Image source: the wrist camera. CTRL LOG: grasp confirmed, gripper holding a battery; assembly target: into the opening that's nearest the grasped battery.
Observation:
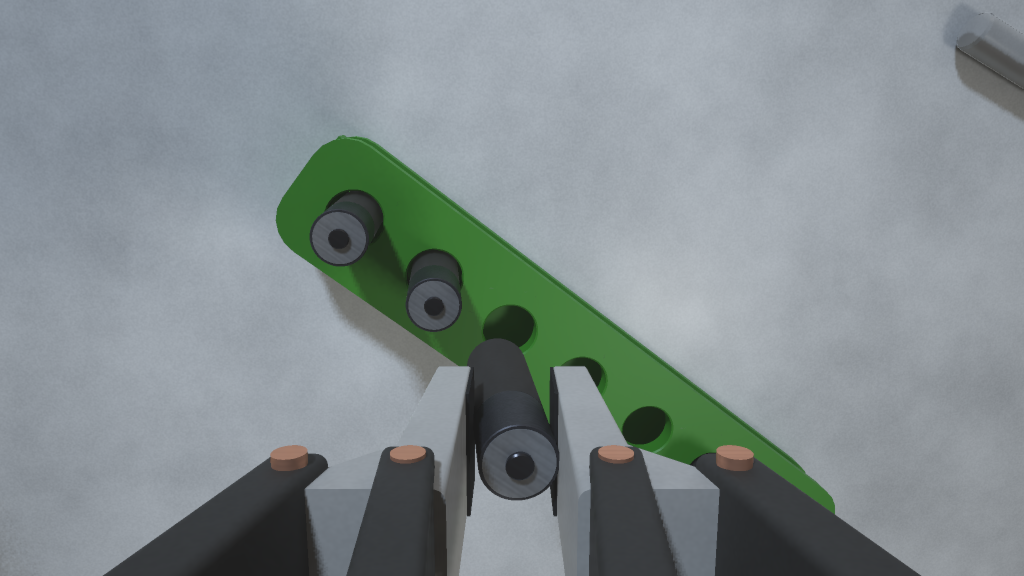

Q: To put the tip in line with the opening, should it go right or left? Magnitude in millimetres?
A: 6.1 mm right
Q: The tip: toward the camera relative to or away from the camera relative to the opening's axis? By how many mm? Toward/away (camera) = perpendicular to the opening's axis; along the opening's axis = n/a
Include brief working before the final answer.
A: Tip at (496, 366), opening at (510, 331)
Gap along the axis ≈ 44.8 mm
Pushed straight in, it lands at (484, 314)
Its miss has a component of 23.2 px toward the camera
Scale that way ≈ 3.12 px/mm
Offset = 23.2 / 3.12 = 7.4 mm
Answer: 7.4 mm toward
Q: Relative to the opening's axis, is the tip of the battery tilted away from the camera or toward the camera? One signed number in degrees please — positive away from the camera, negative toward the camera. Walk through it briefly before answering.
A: If it were straight, the battery would be seen about 21° from end-on
It's seen about 20° from end-on
Its back end leans 21 - 20 = 1° toward the camera, so its tip points away from the camera
Answer: 1
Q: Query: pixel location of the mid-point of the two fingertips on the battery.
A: (512, 422)
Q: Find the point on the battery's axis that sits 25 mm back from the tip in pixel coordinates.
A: (506, 406)
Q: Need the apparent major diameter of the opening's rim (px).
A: 54
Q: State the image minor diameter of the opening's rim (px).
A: 51
